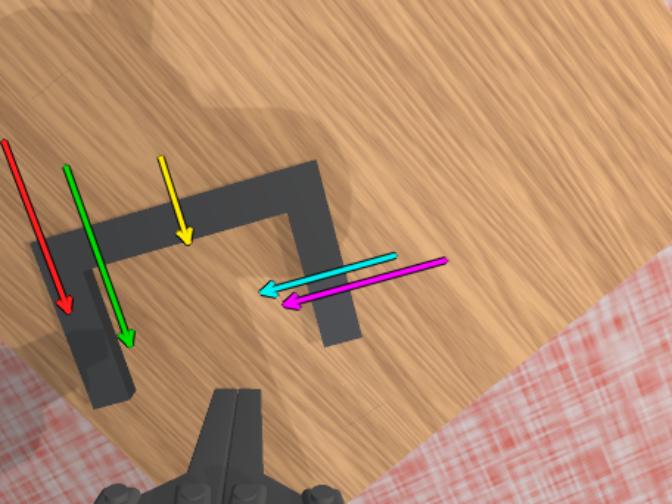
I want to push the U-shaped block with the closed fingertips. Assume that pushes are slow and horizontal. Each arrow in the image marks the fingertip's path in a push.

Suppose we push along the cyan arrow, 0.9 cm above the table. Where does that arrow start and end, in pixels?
From [394, 255] to [262, 292]

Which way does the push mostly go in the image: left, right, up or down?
left

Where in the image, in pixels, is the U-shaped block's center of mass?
[193, 264]

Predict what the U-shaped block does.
It slides, and turns clockwise by about 10° (seen from above).
